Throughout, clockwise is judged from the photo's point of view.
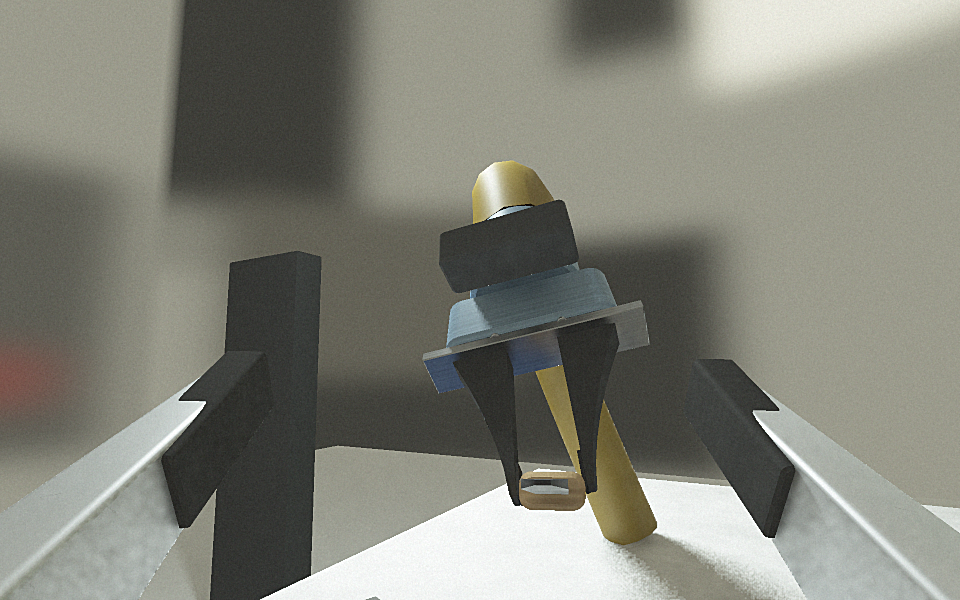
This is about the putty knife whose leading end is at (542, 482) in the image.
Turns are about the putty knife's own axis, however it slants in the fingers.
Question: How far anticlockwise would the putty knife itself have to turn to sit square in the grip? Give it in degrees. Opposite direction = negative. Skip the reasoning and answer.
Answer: 10.3
